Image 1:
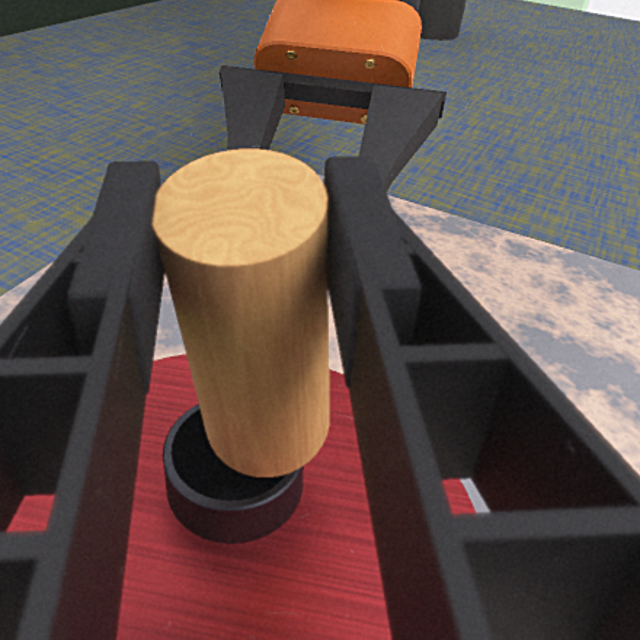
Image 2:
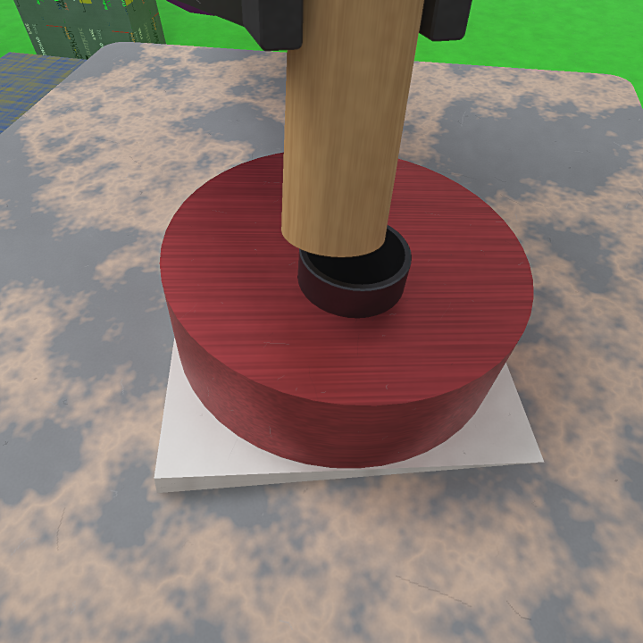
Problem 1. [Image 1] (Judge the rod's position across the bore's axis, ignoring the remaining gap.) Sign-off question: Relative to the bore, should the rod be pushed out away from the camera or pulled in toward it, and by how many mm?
In toward the camera, 0.6 mm
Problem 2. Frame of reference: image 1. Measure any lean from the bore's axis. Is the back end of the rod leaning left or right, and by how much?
Left, 4°
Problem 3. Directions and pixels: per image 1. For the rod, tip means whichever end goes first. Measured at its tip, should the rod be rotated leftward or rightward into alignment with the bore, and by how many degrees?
Leftward, 4°
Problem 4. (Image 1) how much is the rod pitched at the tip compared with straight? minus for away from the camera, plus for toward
-13°
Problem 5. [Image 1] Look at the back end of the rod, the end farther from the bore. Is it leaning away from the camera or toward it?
Toward it
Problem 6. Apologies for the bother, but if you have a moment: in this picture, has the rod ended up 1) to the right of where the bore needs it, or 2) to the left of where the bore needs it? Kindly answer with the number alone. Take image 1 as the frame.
1
